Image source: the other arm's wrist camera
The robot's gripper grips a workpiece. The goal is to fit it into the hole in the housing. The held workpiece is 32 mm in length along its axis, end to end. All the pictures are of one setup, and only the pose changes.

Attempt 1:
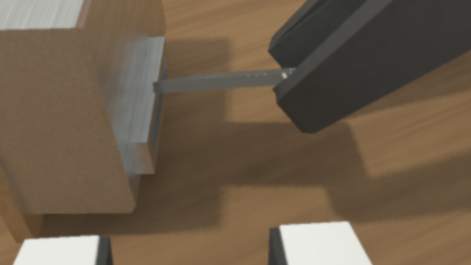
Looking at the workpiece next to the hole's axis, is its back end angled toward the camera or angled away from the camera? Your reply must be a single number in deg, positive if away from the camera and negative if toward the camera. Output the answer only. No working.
-5
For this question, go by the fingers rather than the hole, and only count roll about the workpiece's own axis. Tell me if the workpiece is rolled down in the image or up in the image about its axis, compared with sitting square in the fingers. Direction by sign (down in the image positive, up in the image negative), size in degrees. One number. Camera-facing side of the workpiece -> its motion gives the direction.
-17
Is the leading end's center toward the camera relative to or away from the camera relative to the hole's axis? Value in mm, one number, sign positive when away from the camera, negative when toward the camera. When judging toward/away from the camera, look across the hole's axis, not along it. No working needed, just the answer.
-3.4
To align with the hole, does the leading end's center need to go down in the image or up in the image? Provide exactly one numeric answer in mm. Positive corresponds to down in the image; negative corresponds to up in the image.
+3.7
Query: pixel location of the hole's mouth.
(160, 101)
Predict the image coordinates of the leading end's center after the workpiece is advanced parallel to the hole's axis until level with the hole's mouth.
(156, 83)

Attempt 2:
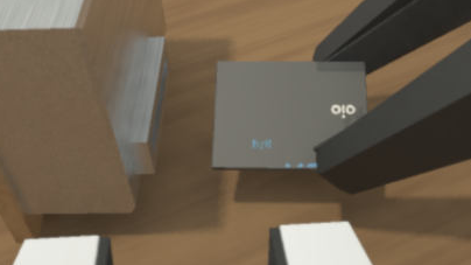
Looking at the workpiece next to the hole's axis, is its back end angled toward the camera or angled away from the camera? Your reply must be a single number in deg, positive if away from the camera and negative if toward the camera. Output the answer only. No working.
0
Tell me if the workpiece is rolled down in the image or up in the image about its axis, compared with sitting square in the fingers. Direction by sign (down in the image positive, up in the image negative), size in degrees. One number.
+22
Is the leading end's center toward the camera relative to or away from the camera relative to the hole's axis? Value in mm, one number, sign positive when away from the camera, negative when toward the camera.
-0.1
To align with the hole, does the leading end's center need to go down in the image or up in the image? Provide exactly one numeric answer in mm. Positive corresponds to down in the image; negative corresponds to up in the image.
-2.9
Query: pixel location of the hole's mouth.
(160, 101)
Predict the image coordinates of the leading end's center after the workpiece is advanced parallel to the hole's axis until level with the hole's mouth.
(160, 115)

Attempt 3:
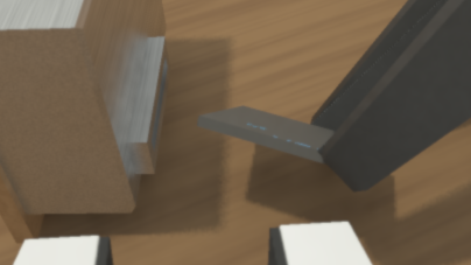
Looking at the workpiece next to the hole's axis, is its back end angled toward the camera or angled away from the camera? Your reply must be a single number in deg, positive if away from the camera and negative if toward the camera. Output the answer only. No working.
-16
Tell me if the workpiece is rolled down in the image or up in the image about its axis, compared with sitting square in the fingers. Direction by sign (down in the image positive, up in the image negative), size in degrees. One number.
+2
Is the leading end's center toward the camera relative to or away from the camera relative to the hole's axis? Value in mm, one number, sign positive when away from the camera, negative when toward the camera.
-2.9
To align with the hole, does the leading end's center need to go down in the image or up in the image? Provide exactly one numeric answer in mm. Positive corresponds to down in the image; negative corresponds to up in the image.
-3.0
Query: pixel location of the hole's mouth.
(160, 101)
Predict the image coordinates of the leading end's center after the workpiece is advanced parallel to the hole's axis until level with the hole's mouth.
(157, 115)

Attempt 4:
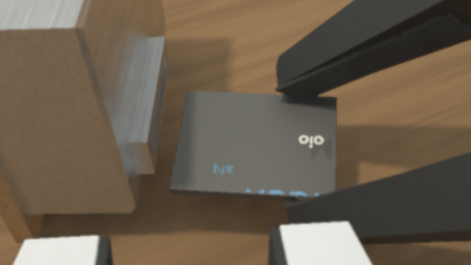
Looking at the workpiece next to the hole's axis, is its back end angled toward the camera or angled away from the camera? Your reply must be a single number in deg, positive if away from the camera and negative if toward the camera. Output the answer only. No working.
-3
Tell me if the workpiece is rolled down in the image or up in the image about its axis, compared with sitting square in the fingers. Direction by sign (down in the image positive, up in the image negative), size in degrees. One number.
-15
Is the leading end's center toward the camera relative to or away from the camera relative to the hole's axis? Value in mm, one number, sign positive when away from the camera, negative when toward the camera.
-4.2
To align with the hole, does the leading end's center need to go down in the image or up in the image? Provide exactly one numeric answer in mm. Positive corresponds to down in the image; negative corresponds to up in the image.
-8.1
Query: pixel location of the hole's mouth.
(160, 101)
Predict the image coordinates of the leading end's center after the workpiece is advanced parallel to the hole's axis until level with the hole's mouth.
(156, 140)

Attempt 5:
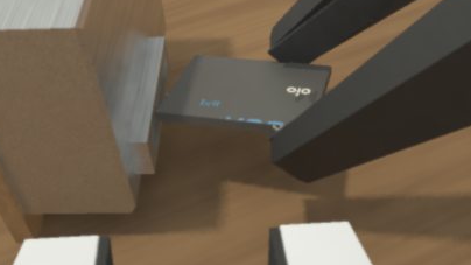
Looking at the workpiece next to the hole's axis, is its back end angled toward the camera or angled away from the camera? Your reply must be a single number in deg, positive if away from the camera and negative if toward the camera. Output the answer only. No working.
-13
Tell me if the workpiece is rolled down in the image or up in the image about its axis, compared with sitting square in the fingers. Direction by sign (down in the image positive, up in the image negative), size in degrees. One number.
-12
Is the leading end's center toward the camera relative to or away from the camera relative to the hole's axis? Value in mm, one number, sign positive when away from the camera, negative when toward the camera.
+3.9
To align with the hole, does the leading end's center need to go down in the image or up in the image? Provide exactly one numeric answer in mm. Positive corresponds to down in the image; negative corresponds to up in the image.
+3.4
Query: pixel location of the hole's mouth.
(160, 101)
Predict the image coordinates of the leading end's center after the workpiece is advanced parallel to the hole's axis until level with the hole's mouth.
(162, 85)

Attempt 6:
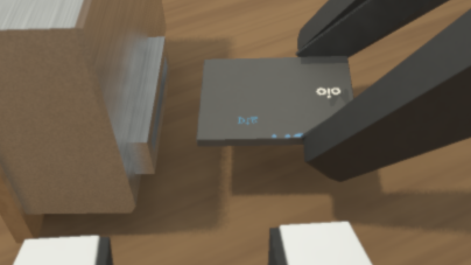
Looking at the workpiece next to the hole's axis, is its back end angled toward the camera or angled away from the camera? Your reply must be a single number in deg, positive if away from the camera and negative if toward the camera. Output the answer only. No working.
0
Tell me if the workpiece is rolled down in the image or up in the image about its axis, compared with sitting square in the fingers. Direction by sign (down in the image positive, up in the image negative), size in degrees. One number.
0
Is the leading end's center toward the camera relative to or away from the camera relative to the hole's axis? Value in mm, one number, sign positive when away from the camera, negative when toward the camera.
0.0
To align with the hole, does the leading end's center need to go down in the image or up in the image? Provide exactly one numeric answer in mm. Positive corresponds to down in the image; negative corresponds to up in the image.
0.0
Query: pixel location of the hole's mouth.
(160, 101)
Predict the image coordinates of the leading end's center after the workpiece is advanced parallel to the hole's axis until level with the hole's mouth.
(160, 101)

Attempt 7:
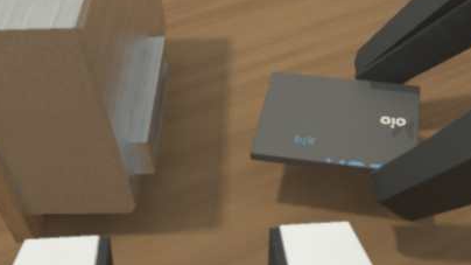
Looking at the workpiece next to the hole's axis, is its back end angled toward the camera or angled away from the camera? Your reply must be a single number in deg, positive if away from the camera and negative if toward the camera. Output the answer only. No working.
-9
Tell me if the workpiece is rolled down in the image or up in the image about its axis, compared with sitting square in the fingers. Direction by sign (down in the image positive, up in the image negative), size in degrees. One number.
0
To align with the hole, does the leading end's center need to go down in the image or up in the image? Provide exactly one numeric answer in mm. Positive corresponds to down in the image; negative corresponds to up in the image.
-2.9
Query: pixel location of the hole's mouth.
(160, 101)
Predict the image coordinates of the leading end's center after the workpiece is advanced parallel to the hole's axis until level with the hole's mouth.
(160, 115)
